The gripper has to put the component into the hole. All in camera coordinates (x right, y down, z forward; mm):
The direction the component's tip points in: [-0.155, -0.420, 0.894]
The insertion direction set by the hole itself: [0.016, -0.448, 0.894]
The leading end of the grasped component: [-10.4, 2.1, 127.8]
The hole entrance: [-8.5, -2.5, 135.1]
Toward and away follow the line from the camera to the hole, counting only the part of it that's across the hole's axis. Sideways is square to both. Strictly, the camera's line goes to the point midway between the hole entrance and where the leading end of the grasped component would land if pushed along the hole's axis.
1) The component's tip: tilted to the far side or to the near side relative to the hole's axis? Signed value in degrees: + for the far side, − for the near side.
+3

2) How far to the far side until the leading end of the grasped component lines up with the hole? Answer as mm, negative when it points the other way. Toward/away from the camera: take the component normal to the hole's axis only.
-1

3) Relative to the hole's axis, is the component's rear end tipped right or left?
Right

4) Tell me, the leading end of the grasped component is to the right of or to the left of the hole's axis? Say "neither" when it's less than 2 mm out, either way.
neither
